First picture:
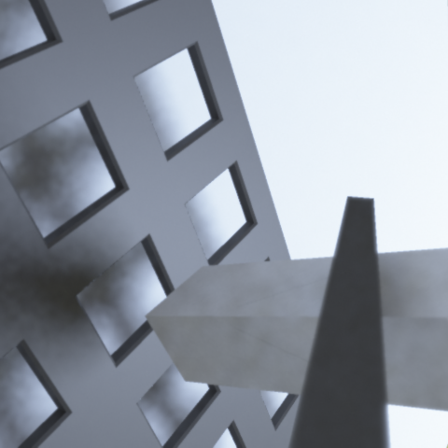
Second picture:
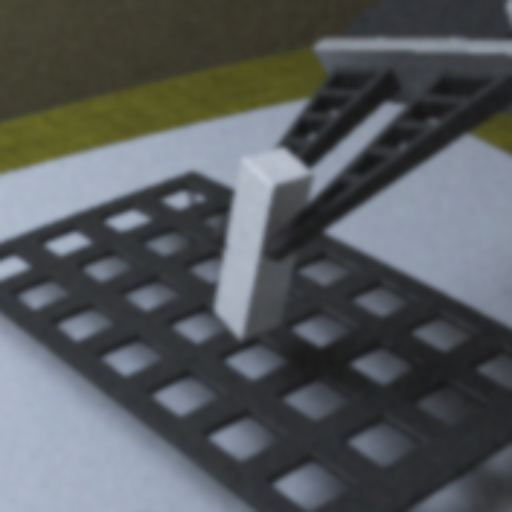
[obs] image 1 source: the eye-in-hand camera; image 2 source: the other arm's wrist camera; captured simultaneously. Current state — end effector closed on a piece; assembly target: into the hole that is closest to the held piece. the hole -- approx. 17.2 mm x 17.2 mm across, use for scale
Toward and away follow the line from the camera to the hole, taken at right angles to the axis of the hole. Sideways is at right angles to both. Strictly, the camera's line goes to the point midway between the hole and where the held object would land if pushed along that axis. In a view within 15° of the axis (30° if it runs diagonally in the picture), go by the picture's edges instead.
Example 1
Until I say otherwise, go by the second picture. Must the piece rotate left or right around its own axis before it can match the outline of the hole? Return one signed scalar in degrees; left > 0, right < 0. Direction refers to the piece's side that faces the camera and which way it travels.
-4
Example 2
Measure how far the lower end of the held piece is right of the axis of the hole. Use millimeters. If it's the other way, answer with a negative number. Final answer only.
-2.8
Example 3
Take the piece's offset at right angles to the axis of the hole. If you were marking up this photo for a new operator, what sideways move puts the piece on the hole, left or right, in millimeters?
Right, 2.8 mm
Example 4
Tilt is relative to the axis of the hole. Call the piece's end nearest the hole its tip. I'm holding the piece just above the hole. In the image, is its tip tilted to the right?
No
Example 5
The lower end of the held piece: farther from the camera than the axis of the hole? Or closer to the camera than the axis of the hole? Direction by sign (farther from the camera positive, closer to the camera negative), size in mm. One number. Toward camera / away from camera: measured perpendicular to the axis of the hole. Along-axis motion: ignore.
+1.8
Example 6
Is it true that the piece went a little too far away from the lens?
Yes
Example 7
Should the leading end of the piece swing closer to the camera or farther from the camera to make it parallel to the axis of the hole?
closer
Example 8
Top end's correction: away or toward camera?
away
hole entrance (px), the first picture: (133, 299)
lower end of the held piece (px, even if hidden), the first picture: (191, 322)
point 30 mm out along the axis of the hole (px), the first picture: (257, 334)
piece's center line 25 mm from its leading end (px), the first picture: (289, 323)
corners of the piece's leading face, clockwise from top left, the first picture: (147, 316), (199, 271), (231, 327), (183, 376)
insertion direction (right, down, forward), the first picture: [-0.87, -0.09, 0.48]
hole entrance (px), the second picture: (256, 356)
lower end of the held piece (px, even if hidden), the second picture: (246, 319)
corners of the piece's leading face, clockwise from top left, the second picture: (217, 312), (251, 299), (275, 326), (241, 339)
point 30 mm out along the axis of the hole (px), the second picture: (254, 274)
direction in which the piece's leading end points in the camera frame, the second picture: [-0.11, 0.60, 0.79]
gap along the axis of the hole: 13.0 mm
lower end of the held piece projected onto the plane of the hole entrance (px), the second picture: (247, 353)
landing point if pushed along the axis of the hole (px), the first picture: (143, 308)
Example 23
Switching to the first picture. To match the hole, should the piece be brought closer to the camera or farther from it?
Closer
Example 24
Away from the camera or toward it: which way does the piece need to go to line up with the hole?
toward
